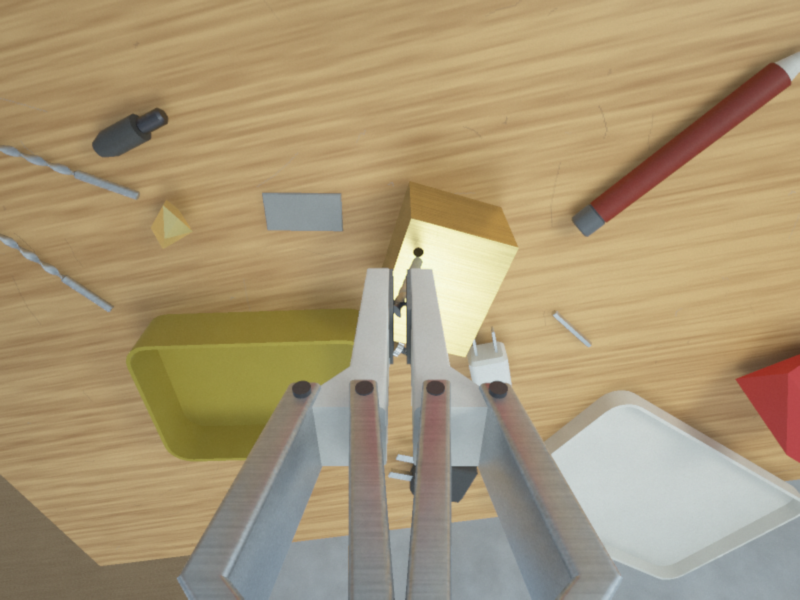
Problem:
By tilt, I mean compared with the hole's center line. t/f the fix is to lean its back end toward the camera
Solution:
false
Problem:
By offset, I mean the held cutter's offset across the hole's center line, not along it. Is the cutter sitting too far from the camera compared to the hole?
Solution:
Yes
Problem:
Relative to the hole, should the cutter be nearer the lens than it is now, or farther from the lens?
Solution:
Nearer
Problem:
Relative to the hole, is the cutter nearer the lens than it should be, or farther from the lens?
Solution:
Farther
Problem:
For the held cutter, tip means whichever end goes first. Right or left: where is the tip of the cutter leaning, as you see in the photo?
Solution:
right
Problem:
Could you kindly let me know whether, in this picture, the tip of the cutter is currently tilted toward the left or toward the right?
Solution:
The tip is tilted toward the right.
